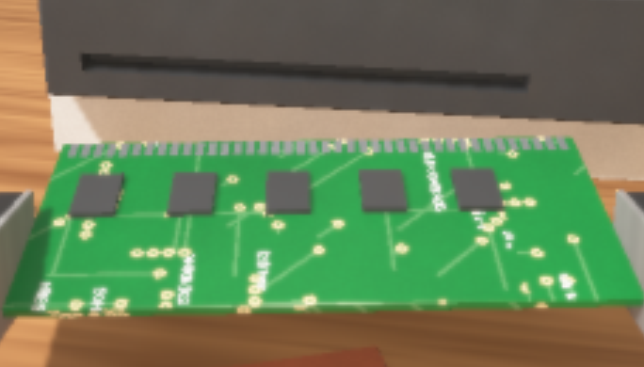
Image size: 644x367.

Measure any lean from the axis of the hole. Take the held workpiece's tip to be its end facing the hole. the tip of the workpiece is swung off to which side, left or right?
left
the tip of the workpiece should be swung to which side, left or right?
right
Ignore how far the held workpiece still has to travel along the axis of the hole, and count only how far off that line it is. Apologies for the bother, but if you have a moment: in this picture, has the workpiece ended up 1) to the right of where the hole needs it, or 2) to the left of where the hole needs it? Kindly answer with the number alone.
1
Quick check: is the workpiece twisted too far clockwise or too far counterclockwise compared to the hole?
counterclockwise
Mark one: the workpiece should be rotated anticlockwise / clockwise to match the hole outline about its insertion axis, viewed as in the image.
clockwise
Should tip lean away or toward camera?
away
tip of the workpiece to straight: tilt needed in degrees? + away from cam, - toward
+7°
